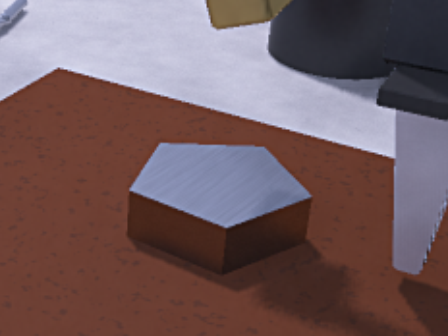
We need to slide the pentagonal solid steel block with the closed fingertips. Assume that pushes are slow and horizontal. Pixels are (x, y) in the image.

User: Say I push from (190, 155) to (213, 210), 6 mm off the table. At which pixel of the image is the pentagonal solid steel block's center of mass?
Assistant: (215, 202)

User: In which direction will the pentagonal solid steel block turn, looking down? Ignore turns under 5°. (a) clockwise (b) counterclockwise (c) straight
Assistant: c
